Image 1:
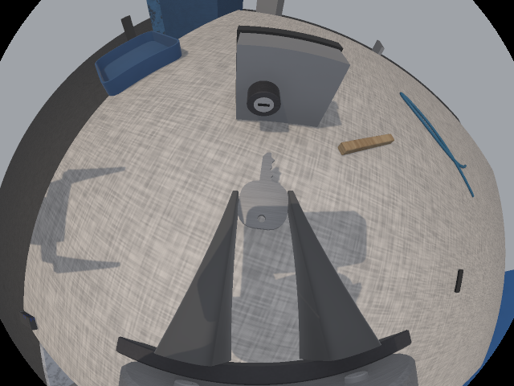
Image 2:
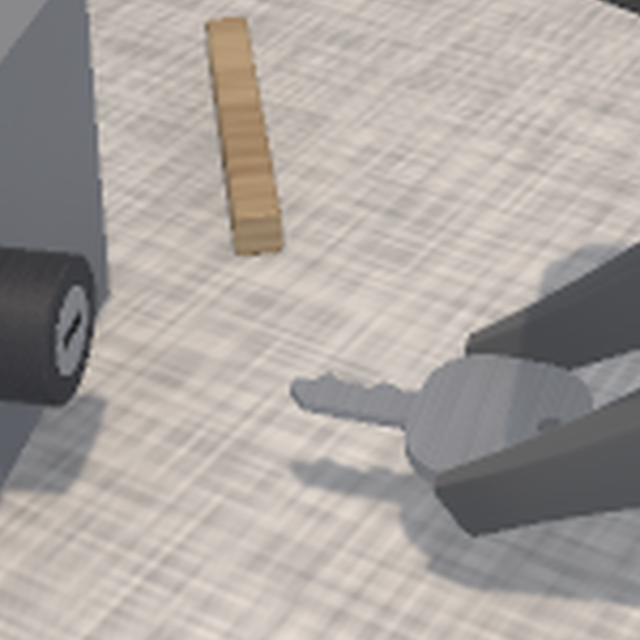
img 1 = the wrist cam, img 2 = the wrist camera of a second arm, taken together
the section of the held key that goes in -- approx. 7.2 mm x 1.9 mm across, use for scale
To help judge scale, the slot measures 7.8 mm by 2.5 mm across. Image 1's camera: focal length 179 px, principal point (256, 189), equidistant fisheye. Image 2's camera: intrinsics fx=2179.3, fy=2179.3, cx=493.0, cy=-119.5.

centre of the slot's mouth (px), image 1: (263, 105)
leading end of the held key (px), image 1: (269, 153)
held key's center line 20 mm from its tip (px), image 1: (265, 184)
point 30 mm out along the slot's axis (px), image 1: (264, 141)
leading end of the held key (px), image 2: (292, 386)
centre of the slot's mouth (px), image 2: (71, 330)
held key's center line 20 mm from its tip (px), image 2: (421, 410)
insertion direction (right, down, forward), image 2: [-0.99, -0.07, 0.14]
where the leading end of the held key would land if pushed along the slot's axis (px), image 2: (85, 364)
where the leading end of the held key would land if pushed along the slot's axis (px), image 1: (268, 115)

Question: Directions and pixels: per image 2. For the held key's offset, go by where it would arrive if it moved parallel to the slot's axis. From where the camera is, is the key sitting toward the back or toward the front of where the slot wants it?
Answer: back

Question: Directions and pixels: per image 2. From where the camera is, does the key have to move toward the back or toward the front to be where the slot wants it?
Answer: front

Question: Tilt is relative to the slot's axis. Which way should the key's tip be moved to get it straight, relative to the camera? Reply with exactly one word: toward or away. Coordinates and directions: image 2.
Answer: toward

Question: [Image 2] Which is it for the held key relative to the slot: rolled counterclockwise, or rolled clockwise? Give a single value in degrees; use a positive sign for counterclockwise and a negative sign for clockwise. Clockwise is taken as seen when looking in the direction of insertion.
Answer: 5.1

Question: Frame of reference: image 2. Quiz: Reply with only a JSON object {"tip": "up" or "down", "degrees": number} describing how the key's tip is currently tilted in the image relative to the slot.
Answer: {"tip": "up", "degrees": 4.2}

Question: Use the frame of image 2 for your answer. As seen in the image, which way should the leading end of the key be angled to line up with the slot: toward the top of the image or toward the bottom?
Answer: bottom

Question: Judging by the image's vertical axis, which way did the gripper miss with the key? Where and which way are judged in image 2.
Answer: Down

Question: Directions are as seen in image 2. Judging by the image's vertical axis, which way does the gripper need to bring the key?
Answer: Up

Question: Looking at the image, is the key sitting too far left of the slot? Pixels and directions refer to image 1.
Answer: No

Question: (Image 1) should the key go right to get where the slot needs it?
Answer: no
